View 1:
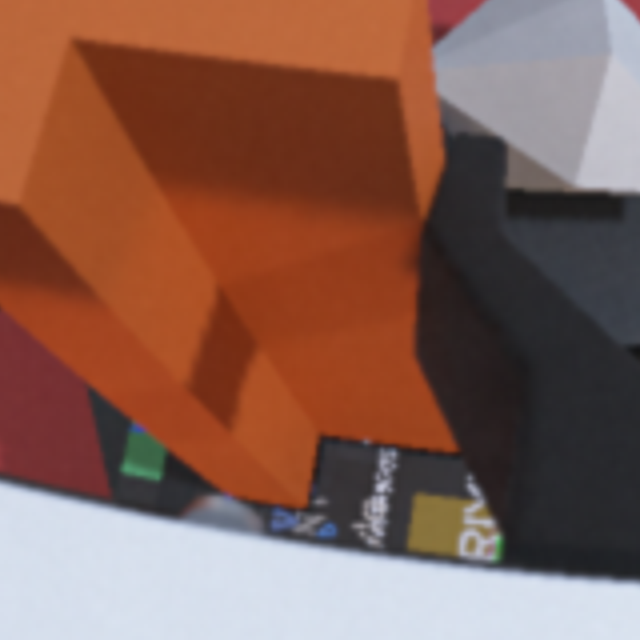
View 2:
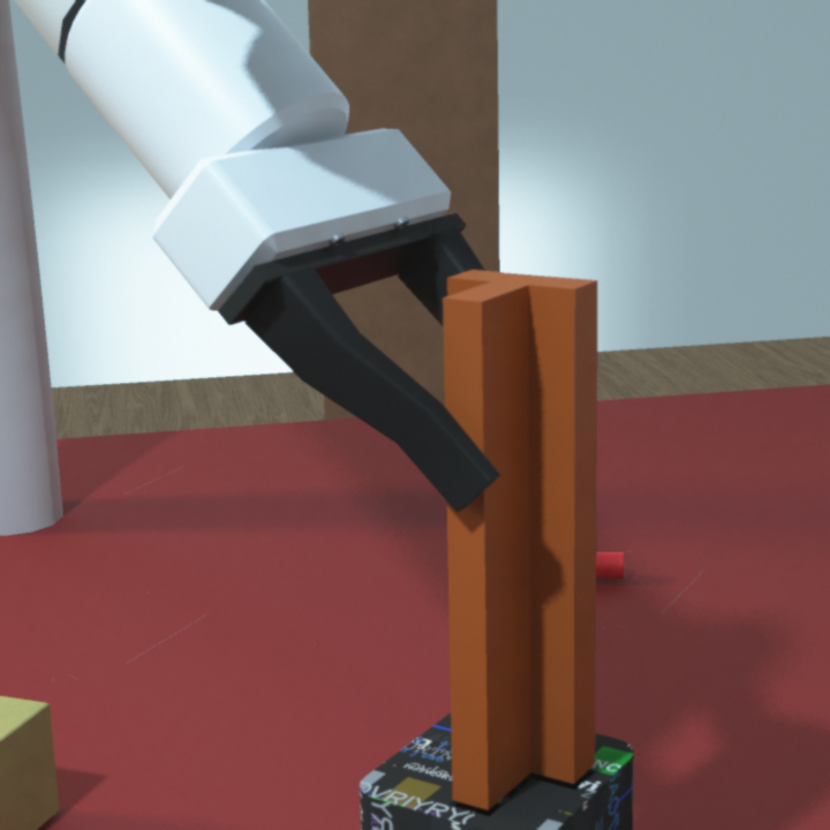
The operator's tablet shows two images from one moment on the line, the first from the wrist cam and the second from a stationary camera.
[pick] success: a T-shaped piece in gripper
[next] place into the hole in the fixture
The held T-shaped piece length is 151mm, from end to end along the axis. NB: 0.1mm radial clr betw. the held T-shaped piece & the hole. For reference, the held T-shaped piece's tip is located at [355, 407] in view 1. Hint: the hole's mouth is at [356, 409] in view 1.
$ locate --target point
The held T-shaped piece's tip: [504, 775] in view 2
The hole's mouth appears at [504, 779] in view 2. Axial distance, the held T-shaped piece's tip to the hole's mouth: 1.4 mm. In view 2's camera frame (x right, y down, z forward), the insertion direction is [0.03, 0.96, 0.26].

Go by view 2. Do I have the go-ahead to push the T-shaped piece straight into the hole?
Yes. It's lined up and straight, so guide it straight in.
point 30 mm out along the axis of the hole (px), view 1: [336, 370]
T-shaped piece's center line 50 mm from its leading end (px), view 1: [319, 335]
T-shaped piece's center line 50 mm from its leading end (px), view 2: [502, 622]
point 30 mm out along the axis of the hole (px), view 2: [503, 689]
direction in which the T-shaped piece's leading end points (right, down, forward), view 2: [0.03, 0.96, 0.26]
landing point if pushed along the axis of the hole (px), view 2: [504, 780]
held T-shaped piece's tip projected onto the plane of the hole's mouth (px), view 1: [356, 409]
